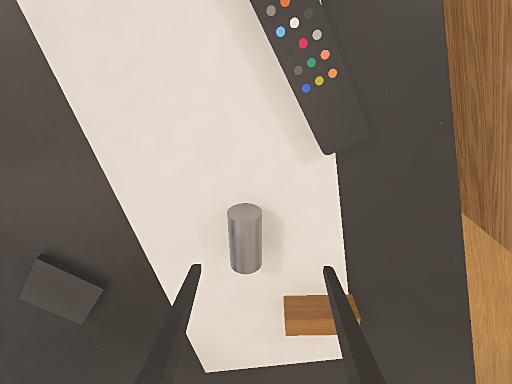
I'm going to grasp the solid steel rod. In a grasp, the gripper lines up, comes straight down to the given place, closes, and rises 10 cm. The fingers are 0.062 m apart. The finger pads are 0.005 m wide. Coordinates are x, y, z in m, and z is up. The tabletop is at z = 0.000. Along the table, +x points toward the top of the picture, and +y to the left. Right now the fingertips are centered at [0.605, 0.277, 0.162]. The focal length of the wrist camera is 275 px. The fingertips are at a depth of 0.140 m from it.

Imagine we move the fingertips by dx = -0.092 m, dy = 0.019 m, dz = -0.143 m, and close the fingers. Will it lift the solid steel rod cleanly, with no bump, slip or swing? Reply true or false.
true
